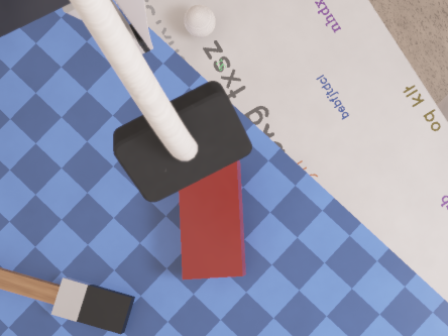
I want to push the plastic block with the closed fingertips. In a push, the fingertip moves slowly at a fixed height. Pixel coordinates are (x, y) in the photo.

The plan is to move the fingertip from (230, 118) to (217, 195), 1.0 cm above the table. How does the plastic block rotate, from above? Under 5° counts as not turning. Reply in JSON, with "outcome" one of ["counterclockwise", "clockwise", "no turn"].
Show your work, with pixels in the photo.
In the photo, it goes mostly down.
The center of mass is at (212, 218).
The push's line passes through the center of mass.
Pushing down, through the center of mass, slides it with almost no turn.
Answer: {"outcome": "no turn"}
